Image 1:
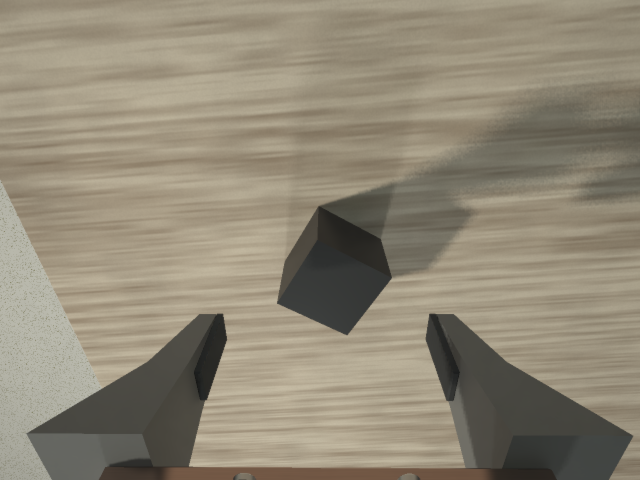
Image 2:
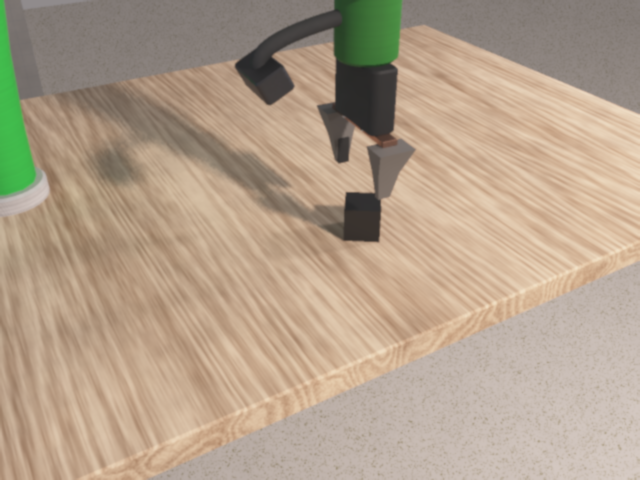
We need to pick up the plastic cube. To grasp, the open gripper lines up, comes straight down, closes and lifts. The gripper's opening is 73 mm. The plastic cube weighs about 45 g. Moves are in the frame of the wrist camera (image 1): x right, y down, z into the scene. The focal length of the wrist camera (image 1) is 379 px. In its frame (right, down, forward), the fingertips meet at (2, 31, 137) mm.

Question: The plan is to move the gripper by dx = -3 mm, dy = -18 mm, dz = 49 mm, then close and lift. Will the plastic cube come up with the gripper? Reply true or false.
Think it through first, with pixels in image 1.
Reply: Open fingertips: (244, 266) and (392, 266)
Their height above the table: 15 mm
Way in: clear.
The fingers overlap it by 22 mm from their tips.
Width at the pads: 45 mm
Once gripped, the pads press on it about 15° from head-on.
Weight: about 45 g
Center of mass: (332, 268), 1 mm horizontally from the middle of where it's gripped
The pads can hold that.
Answer: true
